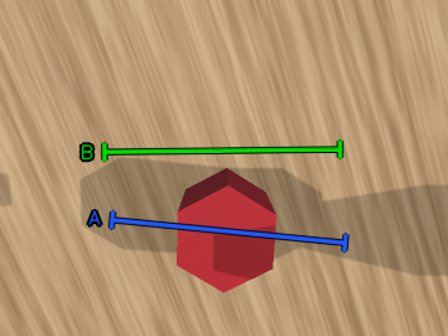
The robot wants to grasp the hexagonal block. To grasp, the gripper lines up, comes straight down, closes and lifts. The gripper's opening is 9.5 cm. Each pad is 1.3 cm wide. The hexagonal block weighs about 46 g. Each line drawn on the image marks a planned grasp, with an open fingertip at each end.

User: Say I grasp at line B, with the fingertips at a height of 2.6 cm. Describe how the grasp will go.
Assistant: The fingers miss it, and close on air.
